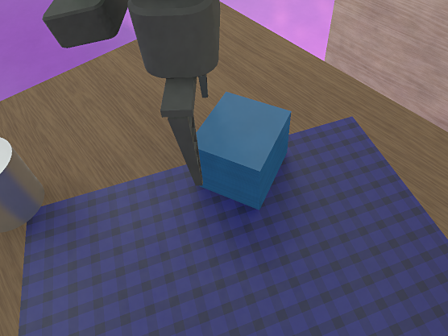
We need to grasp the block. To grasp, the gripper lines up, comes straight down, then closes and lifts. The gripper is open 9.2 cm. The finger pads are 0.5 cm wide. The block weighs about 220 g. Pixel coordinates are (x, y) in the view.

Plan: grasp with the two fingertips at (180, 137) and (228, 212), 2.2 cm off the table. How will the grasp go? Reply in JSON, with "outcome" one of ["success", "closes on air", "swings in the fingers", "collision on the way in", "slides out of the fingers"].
{"outcome": "slides out of the fingers"}
